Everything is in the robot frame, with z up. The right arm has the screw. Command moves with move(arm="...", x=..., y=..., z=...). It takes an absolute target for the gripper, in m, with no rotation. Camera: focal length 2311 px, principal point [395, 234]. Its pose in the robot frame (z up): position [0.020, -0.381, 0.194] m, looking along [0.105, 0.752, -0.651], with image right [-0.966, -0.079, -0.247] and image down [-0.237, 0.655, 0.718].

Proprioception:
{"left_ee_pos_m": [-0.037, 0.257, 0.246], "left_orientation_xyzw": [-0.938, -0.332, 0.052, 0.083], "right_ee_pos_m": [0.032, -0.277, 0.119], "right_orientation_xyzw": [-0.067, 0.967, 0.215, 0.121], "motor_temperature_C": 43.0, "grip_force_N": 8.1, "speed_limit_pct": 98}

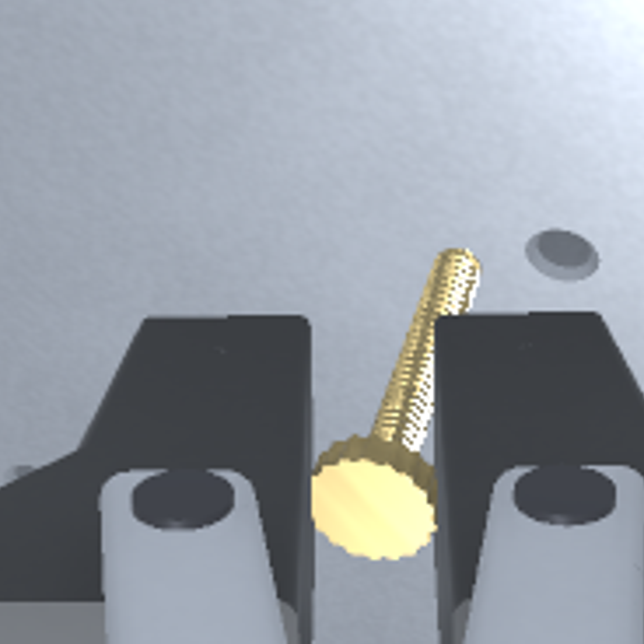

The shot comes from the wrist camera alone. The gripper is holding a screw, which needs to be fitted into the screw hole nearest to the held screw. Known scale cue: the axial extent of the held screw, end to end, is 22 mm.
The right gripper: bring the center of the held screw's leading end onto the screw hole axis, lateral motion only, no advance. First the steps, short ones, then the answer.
Now at [0.032, -0.277, 0.119]
Move by [-0.006, 0.004, 0.000]
x: 0.032 - 0.006 = 0.026
y: -0.277 + 0.004 = -0.273
z: 0.119 + 0.000 = 0.119
Final answer: move(arm="right", x=0.026, y=-0.273, z=0.119)
